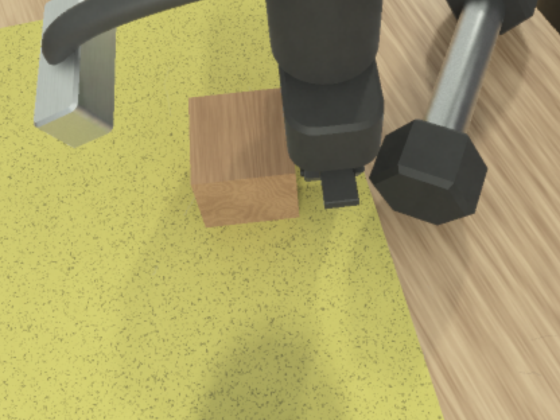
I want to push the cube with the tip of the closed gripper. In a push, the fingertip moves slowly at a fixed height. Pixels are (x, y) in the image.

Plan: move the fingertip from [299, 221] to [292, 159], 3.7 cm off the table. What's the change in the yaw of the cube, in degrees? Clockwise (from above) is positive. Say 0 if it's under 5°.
-31
